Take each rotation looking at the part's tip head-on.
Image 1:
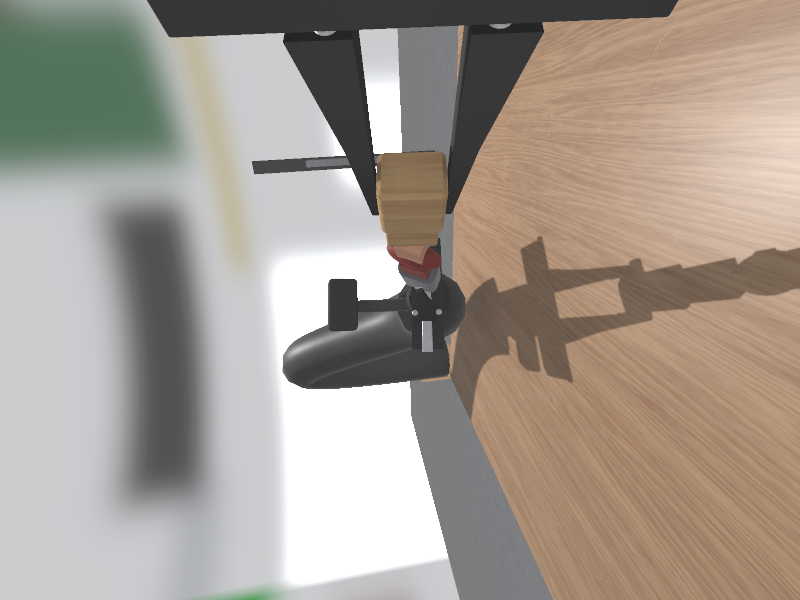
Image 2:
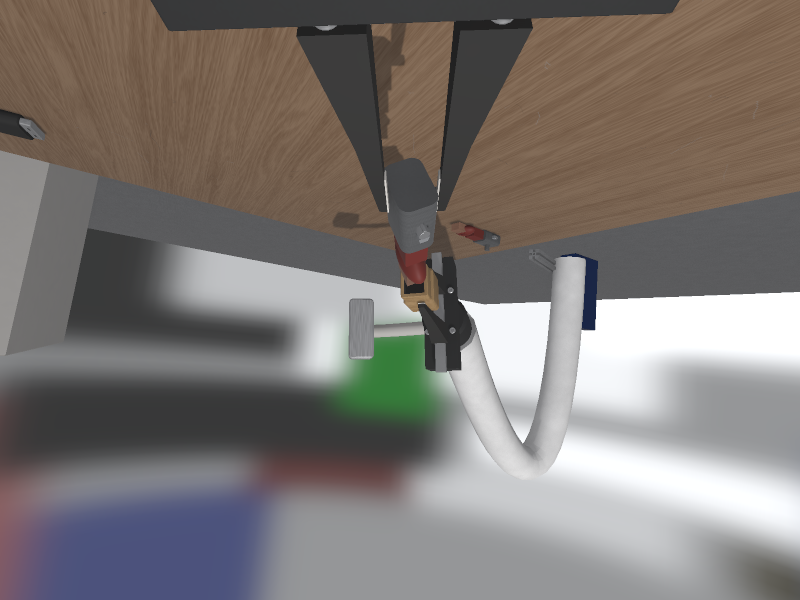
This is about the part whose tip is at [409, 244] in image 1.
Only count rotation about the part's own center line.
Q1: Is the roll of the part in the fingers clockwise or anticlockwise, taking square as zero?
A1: clockwise

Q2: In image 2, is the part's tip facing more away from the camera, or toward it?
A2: away

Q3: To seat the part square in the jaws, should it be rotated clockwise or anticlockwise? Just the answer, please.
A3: anticlockwise
